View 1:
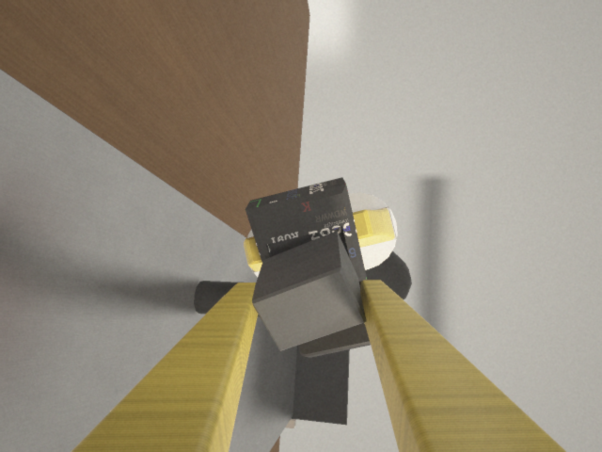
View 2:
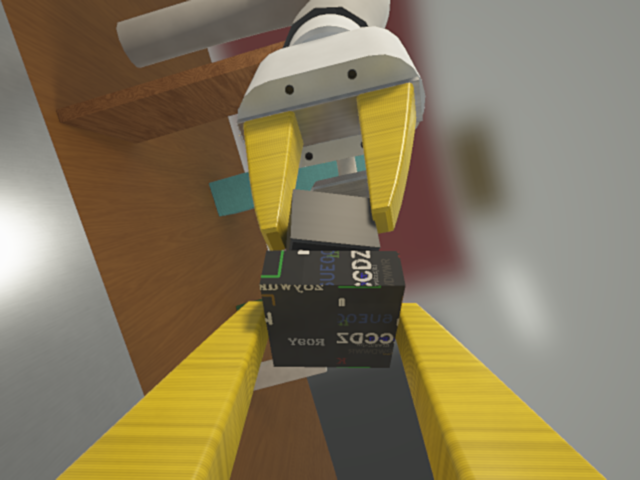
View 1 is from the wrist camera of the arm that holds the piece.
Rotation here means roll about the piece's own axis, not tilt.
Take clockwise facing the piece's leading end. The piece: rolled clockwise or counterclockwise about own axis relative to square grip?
Clockwise
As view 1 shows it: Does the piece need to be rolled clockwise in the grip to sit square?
Yes
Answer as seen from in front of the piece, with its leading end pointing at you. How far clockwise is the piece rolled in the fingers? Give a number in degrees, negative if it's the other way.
23.4
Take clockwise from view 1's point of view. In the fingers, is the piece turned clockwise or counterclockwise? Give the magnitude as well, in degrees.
23.4 deg counterclockwise
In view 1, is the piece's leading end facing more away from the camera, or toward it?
Away
